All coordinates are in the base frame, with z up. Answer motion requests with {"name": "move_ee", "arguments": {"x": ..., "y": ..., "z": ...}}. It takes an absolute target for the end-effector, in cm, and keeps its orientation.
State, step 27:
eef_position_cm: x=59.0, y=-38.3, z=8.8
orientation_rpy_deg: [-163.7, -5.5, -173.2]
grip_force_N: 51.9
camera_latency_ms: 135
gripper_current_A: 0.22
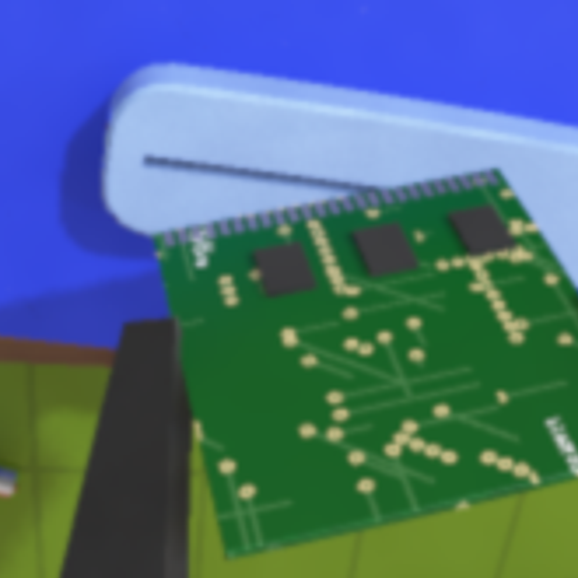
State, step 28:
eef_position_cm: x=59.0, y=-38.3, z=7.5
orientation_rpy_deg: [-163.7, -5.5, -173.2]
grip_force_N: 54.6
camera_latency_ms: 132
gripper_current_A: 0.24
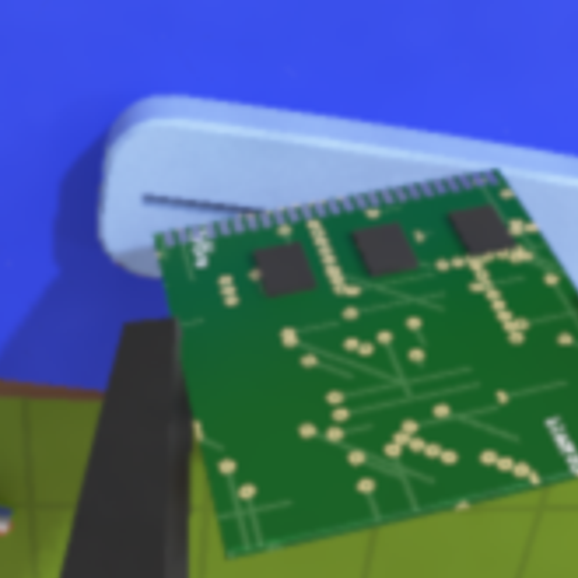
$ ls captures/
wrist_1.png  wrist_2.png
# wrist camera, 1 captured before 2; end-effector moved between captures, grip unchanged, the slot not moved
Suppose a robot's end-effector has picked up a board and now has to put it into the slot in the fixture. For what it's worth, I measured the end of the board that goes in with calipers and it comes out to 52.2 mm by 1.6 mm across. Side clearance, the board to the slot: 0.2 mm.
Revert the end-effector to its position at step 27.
{"name": "move_ee", "arguments": {"x": 59.0, "y": -38.3, "z": 8.8}}
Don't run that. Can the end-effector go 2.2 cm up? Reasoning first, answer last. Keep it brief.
Now at x=59.0, y=-38.3, z=7.5
Move by x=0.0, y=0.0, z=2.2
x: 59.0 + 0.0 = 59.0
y: -38.3 + 0.0 = -38.3
z: 7.5 + 2.2 = 9.7
Final answer: {"name": "move_ee", "arguments": {"x": 59.0, "y": -38.3, "z": 9.7}}
